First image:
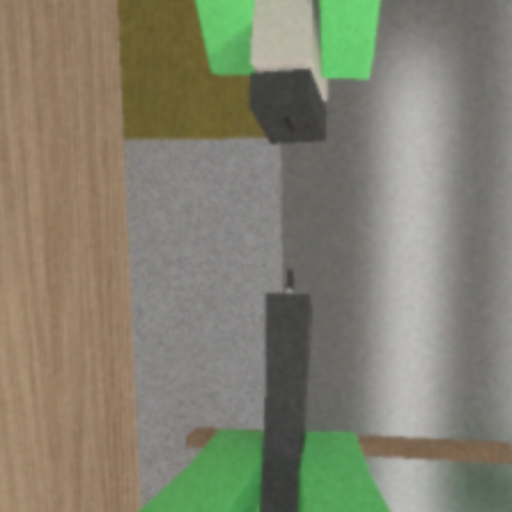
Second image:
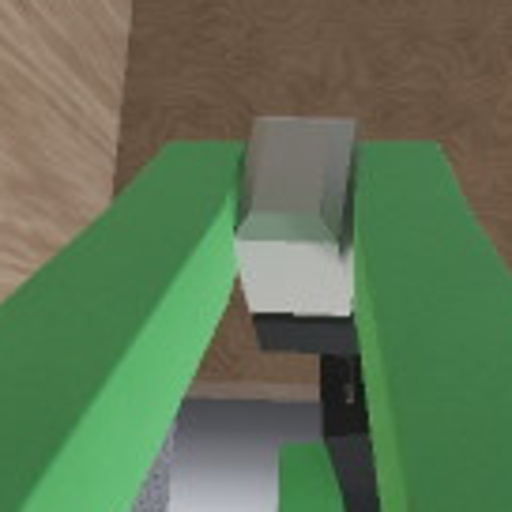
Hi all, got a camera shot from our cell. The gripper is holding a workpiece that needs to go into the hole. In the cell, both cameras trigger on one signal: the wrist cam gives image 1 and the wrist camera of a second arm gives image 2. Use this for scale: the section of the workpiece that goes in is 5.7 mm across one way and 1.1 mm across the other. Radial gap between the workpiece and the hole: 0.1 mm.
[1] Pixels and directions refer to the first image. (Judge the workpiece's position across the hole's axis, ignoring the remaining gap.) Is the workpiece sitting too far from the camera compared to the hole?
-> Yes

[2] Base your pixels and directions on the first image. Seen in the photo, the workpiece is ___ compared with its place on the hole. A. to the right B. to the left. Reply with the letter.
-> A
